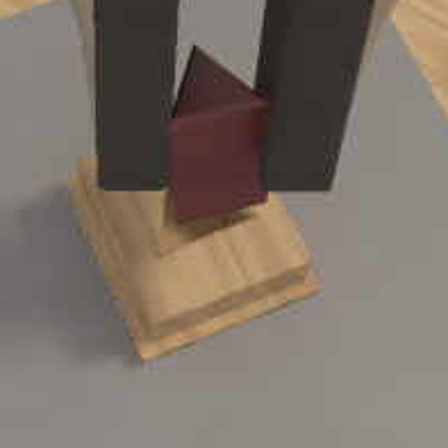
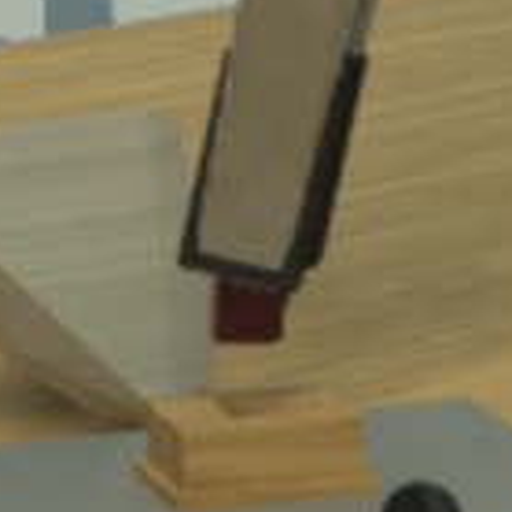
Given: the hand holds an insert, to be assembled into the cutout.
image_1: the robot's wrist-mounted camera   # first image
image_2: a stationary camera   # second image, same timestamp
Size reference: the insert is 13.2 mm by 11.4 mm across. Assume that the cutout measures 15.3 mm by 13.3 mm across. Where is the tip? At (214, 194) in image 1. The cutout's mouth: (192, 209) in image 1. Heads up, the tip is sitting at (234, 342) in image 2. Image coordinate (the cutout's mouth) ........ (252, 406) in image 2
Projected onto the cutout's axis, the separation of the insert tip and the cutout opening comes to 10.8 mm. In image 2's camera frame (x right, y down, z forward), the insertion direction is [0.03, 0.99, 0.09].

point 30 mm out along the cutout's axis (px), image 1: (206, 119)
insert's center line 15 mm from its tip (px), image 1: (212, 139)
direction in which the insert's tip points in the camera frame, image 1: [0.11, 0.41, 0.91]
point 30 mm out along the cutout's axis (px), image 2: (244, 218)
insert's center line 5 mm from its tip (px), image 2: (236, 310)
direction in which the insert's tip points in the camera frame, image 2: [-0.06, 1.00, 0.01]
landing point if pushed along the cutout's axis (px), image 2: (237, 409)
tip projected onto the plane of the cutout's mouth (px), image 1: (209, 222)
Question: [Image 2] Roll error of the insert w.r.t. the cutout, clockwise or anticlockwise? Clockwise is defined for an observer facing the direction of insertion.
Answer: clockwise
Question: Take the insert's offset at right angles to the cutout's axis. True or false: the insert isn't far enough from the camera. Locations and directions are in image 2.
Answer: True
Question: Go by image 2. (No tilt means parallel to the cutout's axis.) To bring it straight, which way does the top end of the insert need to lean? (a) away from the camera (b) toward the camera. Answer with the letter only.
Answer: b
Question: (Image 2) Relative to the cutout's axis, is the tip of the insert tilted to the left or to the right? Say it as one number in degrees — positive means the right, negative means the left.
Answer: -6
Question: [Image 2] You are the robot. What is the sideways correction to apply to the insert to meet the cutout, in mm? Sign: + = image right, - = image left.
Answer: +2 mm
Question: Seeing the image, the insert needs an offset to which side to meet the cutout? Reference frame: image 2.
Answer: The right
